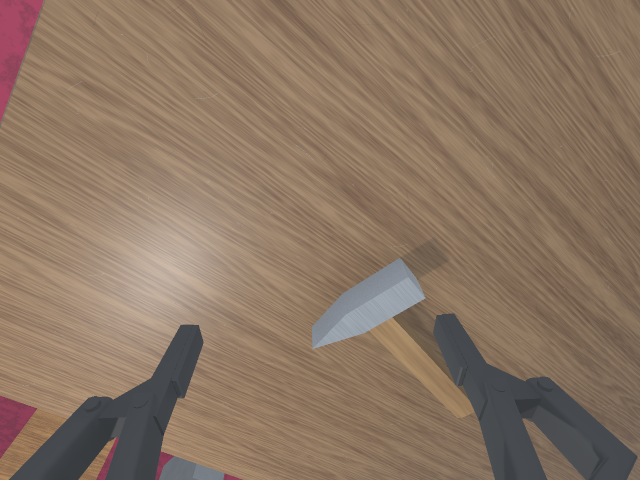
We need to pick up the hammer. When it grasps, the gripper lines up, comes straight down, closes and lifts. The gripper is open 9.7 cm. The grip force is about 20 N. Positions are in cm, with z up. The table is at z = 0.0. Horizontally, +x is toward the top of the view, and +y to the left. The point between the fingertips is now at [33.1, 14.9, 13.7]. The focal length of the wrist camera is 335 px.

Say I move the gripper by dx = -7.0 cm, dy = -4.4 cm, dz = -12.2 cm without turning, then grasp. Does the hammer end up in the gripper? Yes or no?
No
